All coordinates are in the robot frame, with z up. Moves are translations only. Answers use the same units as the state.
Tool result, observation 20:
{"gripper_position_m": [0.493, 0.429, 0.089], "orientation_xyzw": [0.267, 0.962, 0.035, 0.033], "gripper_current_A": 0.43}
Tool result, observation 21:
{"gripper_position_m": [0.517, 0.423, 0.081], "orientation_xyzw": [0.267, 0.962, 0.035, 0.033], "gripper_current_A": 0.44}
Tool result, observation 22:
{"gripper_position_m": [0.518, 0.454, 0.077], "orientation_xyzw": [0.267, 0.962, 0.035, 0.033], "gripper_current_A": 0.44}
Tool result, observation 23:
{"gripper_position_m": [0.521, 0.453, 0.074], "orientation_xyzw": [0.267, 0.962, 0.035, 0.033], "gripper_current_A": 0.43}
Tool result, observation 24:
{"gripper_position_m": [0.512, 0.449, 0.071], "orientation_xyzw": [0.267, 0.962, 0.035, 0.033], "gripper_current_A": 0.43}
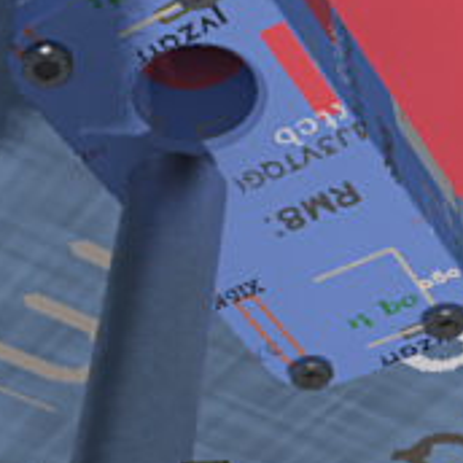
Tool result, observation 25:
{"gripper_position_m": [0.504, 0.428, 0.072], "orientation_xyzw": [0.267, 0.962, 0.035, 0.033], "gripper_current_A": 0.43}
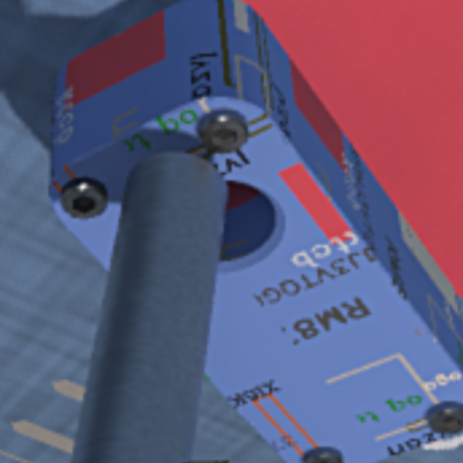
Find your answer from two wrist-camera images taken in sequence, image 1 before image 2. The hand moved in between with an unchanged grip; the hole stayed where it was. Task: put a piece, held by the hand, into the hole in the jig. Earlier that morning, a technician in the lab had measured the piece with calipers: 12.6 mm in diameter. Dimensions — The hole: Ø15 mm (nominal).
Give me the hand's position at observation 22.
[0.518, 0.454, 0.077]
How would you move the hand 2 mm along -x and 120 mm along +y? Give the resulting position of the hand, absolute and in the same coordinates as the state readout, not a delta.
[0.502, 0.548, 0.072]
